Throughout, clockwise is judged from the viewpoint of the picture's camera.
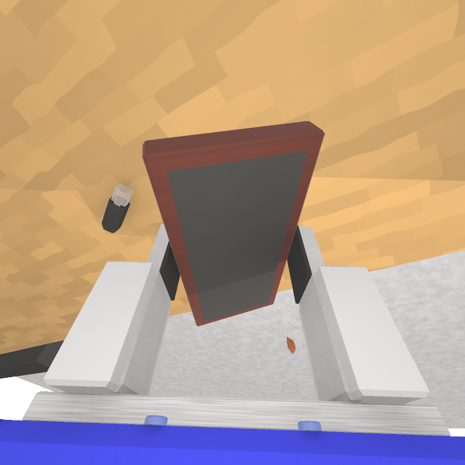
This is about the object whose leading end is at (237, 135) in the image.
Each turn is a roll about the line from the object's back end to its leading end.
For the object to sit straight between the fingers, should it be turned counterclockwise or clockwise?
Clockwise
